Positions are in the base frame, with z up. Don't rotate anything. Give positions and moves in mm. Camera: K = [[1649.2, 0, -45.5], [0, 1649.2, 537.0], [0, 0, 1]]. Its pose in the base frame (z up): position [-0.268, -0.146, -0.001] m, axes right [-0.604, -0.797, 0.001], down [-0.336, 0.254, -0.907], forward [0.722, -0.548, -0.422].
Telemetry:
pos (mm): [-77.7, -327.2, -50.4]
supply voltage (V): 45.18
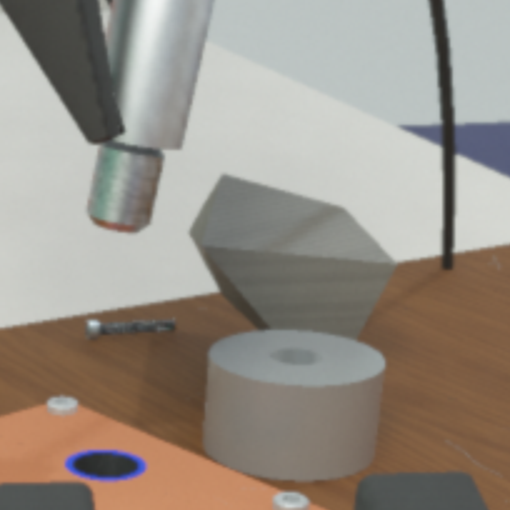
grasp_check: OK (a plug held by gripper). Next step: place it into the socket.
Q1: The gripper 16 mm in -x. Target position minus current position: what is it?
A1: [-16.0, 0.0, 0.0]
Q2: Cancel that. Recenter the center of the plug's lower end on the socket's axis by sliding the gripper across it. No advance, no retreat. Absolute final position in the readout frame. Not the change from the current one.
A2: [-77.7, -327.2, -50.4]
